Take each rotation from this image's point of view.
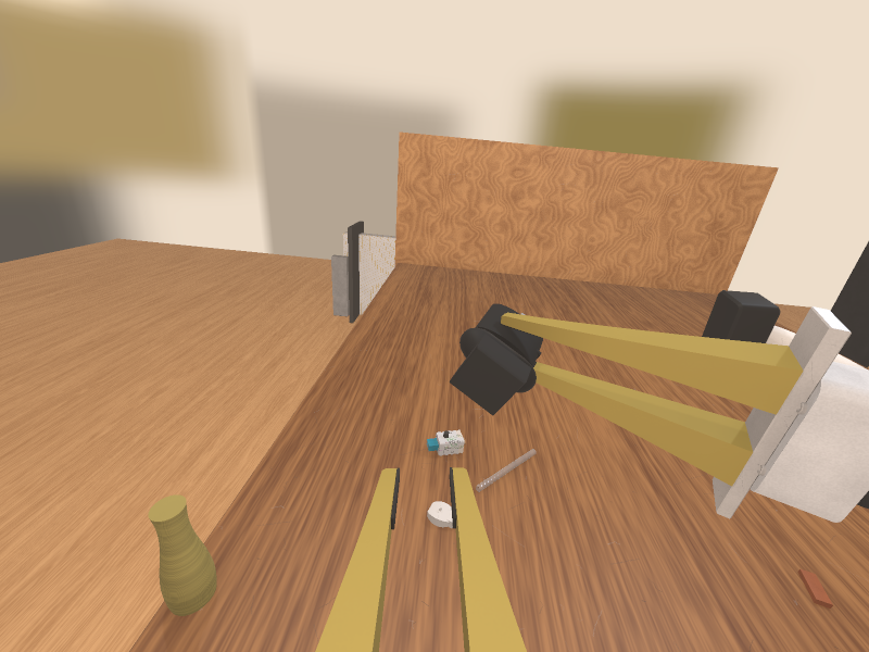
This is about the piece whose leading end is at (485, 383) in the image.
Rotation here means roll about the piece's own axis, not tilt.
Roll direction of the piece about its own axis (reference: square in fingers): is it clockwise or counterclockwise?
clockwise
